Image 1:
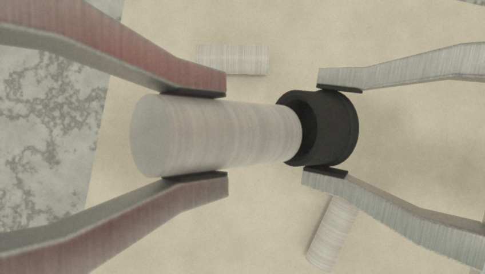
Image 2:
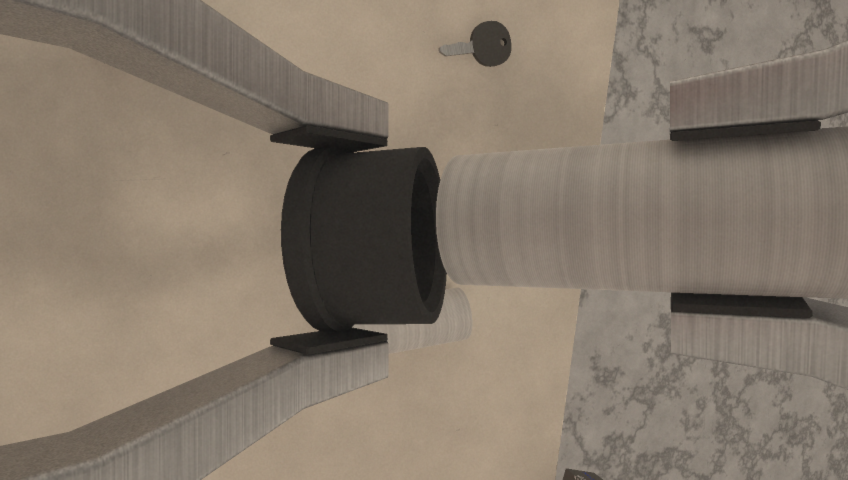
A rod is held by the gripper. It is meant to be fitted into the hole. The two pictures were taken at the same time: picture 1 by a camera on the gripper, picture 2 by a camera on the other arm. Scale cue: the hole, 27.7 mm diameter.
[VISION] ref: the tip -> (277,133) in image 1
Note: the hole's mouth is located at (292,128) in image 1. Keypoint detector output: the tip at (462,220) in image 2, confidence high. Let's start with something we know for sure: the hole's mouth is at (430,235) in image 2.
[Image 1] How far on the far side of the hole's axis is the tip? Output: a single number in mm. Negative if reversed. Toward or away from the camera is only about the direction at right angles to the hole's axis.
+3.3
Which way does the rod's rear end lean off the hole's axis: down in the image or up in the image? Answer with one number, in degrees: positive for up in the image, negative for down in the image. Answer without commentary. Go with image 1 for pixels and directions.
0
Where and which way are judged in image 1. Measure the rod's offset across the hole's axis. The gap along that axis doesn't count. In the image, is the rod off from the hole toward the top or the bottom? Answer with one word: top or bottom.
bottom
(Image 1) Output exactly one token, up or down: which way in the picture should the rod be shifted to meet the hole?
up
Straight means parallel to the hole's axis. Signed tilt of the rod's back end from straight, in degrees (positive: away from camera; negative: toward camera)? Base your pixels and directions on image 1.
-12°
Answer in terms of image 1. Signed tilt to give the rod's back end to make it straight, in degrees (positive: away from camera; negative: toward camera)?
+12°
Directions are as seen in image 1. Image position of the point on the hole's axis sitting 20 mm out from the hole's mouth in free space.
(258,128)
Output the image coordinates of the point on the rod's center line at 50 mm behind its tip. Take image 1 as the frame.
(190,135)
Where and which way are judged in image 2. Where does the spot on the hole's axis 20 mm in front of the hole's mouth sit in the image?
(528,230)
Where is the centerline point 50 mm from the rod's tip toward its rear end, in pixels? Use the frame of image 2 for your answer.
(737,214)
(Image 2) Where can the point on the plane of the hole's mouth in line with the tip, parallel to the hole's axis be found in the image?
(432,221)
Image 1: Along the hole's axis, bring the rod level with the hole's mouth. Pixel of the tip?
(288,133)
